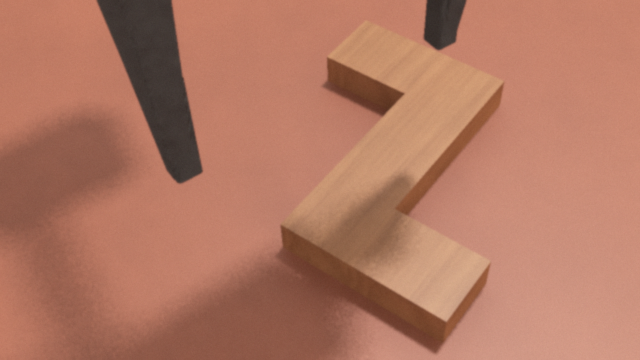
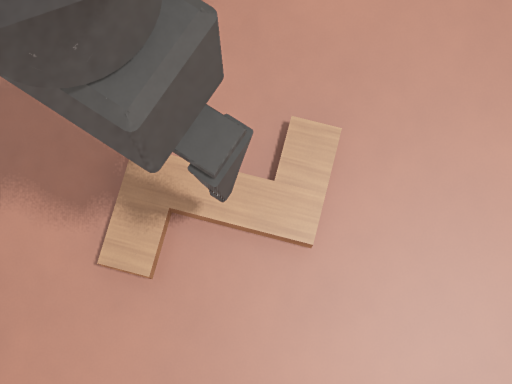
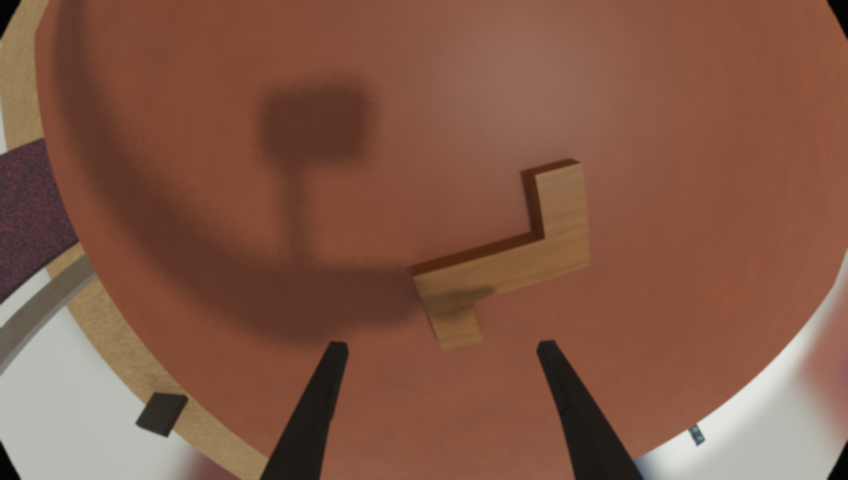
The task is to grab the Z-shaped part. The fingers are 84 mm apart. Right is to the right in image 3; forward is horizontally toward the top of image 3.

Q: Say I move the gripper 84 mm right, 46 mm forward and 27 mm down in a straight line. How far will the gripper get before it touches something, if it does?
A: All the way
